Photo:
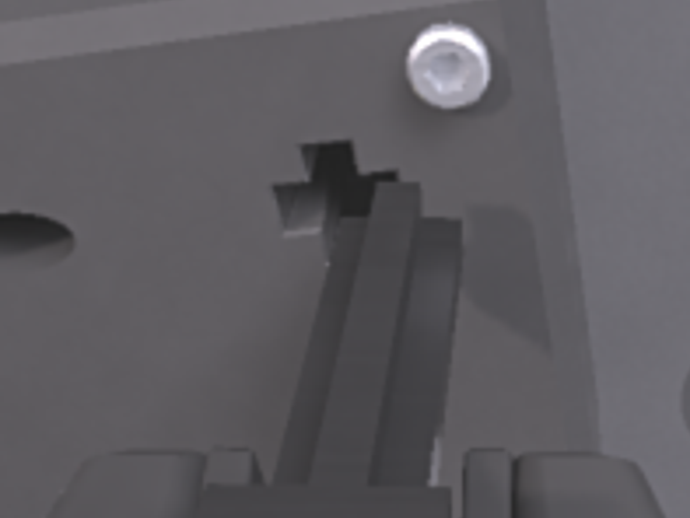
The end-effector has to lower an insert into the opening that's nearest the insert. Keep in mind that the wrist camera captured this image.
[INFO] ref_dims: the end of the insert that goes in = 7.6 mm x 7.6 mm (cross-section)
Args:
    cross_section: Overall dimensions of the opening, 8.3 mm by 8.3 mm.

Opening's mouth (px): [339, 203]
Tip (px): [403, 236]
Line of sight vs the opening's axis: 29.0 degrees
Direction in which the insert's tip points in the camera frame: [0.02, -0.65, 0.76]
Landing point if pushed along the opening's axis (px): [408, 203]
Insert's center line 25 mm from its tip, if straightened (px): [362, 486]

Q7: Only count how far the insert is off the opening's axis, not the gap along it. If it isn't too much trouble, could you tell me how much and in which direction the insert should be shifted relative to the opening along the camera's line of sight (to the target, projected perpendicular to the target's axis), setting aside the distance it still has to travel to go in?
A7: 1 mm away from the camera

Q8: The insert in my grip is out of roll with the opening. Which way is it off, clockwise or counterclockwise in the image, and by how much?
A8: Clockwise, by 7.9°.

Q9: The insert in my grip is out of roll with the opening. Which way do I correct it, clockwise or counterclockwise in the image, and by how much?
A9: Counterclockwise, by 7.9°.

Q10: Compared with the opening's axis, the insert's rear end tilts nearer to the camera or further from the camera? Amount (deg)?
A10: Further, 0.5 degrees
